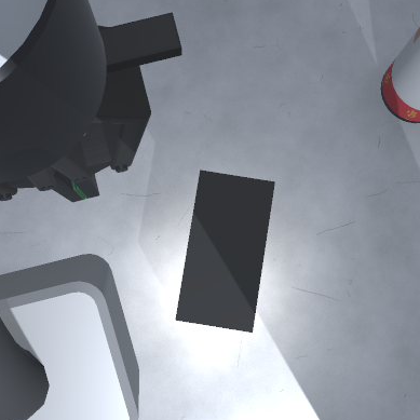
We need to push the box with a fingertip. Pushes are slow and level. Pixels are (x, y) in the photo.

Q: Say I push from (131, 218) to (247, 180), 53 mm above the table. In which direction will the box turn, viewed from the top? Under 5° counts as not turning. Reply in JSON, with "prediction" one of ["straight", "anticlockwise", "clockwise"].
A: {"prediction": "clockwise"}
